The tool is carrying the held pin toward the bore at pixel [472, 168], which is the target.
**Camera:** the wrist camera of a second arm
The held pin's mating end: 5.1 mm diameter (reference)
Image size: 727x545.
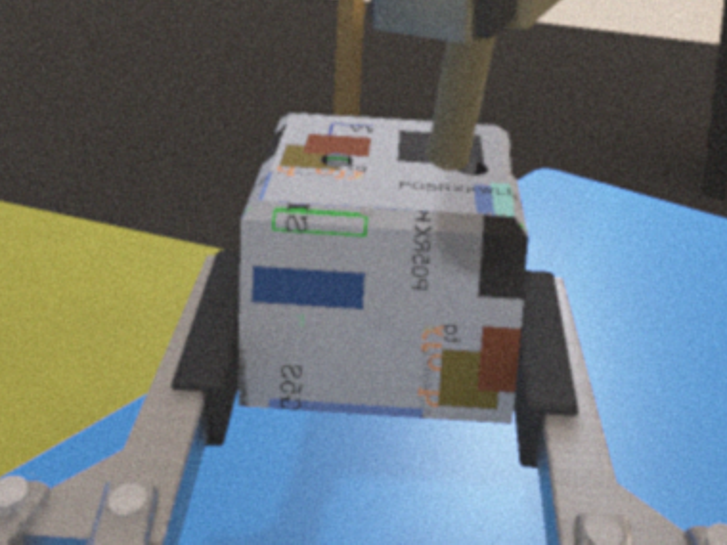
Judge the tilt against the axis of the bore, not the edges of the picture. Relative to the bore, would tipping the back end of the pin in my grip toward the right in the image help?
No
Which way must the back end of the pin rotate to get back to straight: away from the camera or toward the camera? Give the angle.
Away from the camera, 17°
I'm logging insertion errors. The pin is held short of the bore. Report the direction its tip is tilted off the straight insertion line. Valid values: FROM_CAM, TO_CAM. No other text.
FROM_CAM
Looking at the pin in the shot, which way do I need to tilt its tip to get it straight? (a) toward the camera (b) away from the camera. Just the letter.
a
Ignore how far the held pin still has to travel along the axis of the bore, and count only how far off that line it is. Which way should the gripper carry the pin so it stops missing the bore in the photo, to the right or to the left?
It should carry it to the right.
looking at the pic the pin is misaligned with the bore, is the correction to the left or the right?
to the right
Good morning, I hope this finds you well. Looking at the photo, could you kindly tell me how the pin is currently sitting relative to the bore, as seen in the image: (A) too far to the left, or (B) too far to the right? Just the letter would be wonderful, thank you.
A
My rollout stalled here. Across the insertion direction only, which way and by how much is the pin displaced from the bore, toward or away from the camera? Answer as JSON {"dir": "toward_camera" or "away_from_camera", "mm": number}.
{"dir": "toward_camera", "mm": 48.3}
